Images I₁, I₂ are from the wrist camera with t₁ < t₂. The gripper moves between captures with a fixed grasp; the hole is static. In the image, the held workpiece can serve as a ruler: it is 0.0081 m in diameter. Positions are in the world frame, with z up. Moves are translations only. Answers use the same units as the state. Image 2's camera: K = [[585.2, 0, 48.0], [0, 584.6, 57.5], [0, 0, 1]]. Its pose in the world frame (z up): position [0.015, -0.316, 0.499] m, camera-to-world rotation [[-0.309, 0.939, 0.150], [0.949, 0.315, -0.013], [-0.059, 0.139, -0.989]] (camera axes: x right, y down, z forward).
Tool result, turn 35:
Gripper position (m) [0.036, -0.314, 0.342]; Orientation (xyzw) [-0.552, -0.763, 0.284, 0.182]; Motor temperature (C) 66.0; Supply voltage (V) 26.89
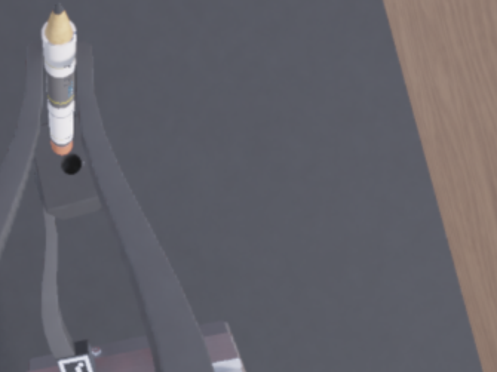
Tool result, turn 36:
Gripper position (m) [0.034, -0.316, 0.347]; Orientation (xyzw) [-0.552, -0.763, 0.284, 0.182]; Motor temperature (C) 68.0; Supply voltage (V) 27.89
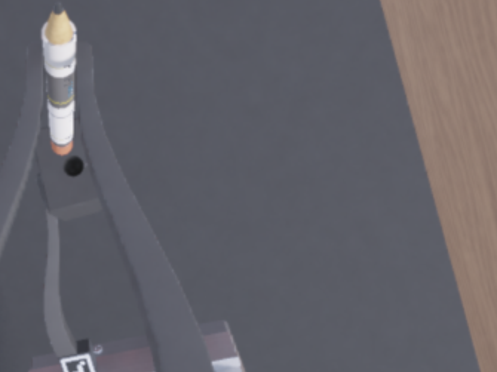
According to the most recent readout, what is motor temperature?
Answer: 68.0 C
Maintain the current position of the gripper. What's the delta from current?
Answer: [0.000, 0.000, 0.000]
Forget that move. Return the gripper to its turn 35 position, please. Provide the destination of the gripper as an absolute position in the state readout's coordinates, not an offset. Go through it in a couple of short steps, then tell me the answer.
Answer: Now at [0.034, -0.316, 0.347]
Move by [0.002, 0.002, -0.005]
x: 0.034 + 0.002 = 0.036
y: -0.316 + 0.002 = -0.314
z: 0.347 - 0.005 = 0.342
Answer: [0.036, -0.314, 0.342]
